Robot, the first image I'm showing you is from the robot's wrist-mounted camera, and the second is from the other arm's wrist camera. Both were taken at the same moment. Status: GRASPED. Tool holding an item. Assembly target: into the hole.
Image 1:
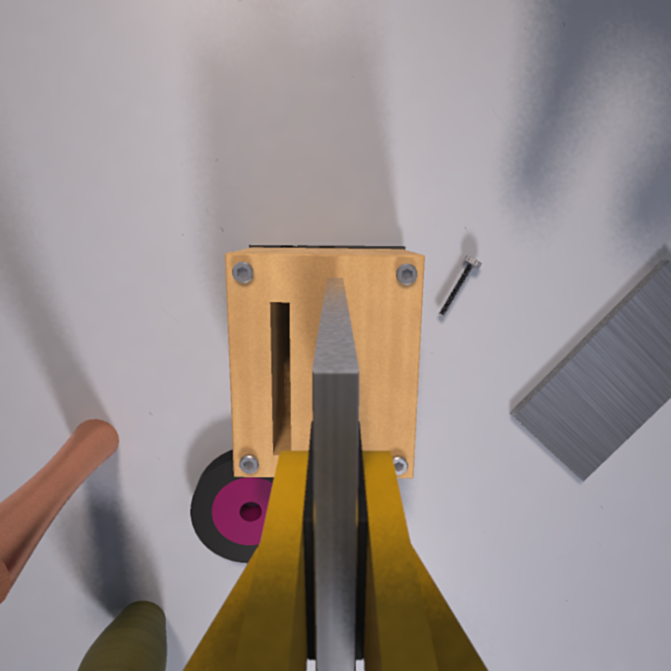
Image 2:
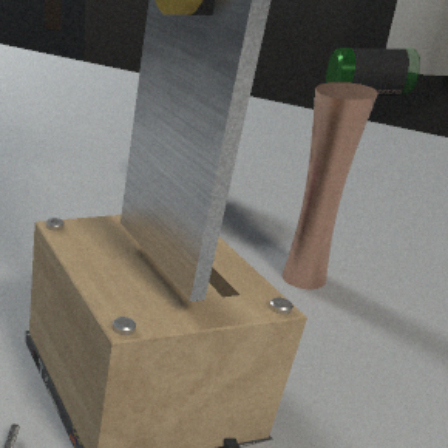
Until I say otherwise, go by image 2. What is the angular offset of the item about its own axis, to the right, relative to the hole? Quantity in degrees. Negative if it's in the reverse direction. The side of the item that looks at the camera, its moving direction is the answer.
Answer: +1
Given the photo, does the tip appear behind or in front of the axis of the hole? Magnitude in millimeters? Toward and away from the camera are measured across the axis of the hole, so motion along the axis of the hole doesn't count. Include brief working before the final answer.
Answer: Image 2: tip at [158, 258], hole at [192, 255]
Image 1: tip at [335, 359], hole at [281, 381]
Let g be the gap along the axis, d the offset away from image 2's camera, and s the offset to the right in image 2
s ≈ -10.1 mm
In image 2 it looks -2.6 mm out along the axis: 0.89 g + 0.45 d + 0.01 s = -2.6
In image 1 it looks -11.4 mm out along the axis: 0.33 g + 0.92 d - 0.19 s = -11.4
Solving: g = 5.5 mm, d = -16.5 mm
Final answer: 16.5 mm in front
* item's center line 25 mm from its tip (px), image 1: [335, 386]
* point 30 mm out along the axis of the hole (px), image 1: [267, 418]
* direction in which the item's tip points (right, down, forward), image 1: [0.00, -0.22, 0.98]
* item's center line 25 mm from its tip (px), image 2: [171, 180]
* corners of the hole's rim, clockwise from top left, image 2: [151, 222], [167, 220], [240, 295], [222, 297]
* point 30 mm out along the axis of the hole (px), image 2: [209, 167]
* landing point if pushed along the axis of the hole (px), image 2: [155, 274]
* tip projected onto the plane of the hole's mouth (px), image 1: [335, 355]
